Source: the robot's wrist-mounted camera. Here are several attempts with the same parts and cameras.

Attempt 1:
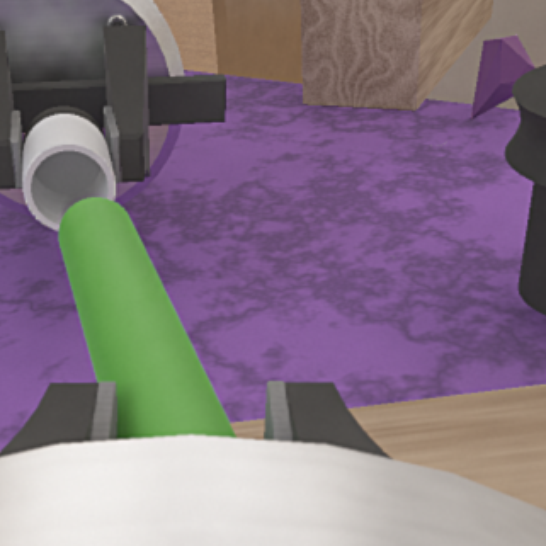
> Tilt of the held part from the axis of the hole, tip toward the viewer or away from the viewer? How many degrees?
away, 2.5°
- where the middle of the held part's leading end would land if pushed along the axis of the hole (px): (82, 152)
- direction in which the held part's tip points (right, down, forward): [-0.21, -0.55, 0.81]

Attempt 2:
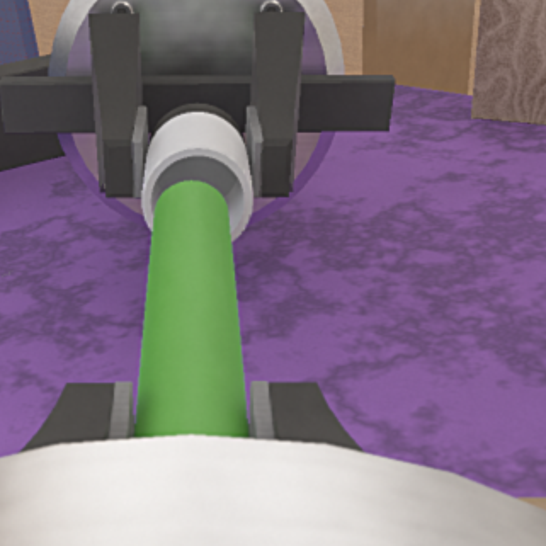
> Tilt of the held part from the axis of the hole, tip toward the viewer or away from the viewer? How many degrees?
0.0°
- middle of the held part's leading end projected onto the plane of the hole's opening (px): (191, 202)
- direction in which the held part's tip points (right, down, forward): [0.01, -0.59, 0.80]

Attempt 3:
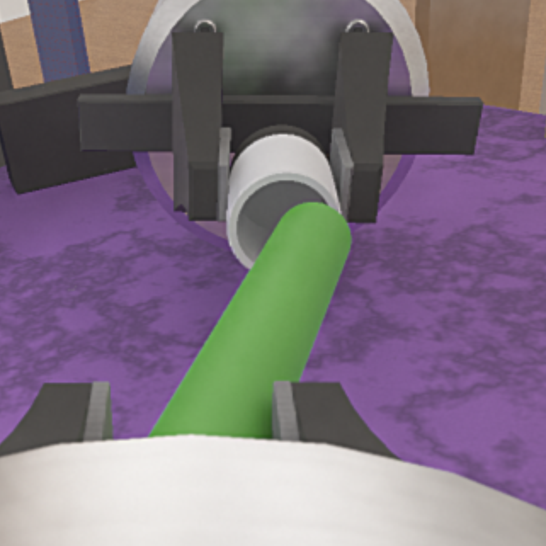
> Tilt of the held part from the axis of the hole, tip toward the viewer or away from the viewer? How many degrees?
away, 4.9°
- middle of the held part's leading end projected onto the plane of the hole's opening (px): (311, 231)
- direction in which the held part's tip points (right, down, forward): [0.29, -0.53, 0.80]

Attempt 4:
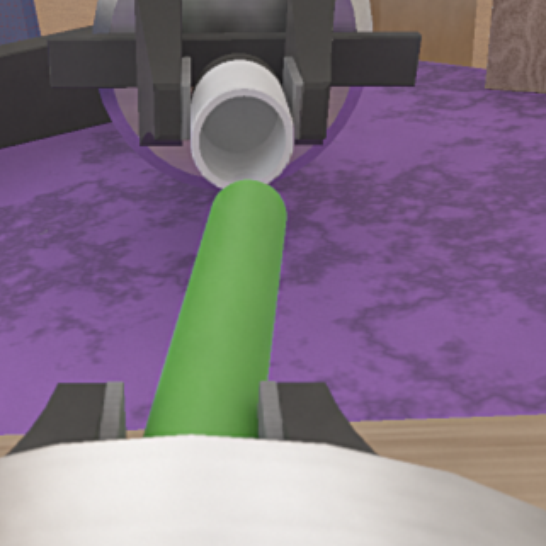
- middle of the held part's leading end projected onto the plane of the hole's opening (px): (241, 166)
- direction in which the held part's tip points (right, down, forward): [0.14, -0.59, 0.79]

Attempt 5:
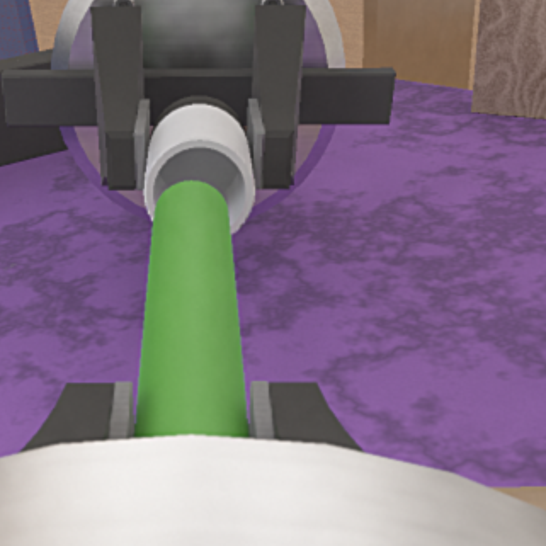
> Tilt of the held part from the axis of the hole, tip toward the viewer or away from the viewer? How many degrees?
away, 0.2°
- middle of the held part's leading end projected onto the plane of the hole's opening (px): (191, 198)
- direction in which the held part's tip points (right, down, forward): [0.01, -0.59, 0.80]

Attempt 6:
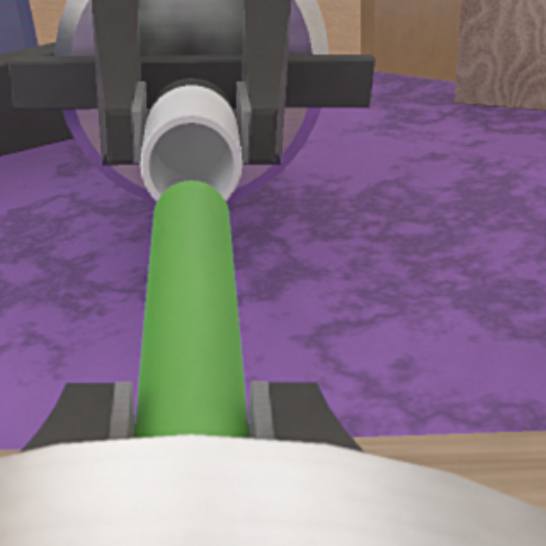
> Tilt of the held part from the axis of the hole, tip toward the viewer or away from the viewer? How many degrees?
0.0°
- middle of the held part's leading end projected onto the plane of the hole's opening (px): (191, 166)
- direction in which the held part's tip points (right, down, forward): [0.01, -0.59, 0.80]

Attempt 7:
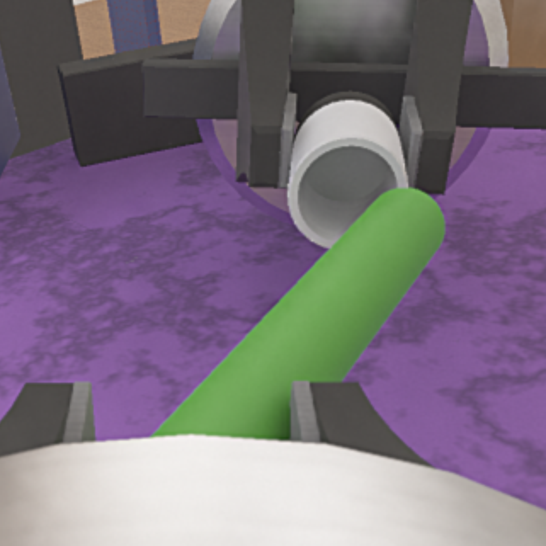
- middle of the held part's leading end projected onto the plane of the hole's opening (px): (402, 213)
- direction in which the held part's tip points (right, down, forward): [0.48, -0.54, 0.69]

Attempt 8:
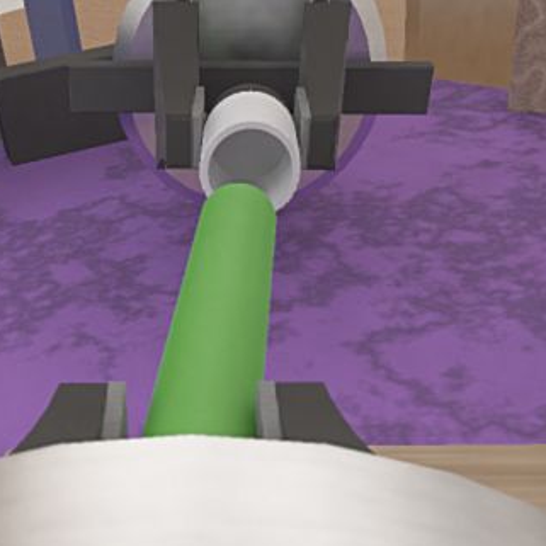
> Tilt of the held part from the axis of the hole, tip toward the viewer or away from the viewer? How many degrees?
away, 0.4°
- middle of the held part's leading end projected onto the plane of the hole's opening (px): (238, 167)
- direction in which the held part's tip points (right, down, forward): [0.12, -0.59, 0.80]
